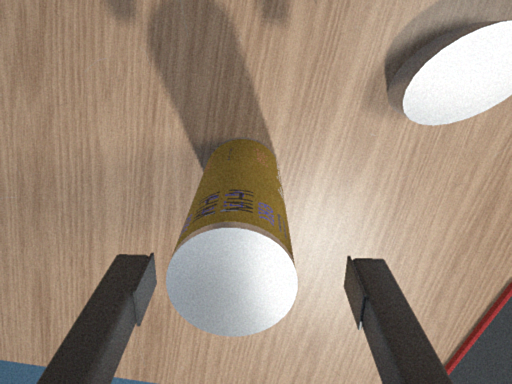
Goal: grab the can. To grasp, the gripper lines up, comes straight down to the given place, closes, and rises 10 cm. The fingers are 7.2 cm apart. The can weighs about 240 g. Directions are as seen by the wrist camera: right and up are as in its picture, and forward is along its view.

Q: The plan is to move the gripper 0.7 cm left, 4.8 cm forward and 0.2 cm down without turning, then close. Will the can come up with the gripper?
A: Yes
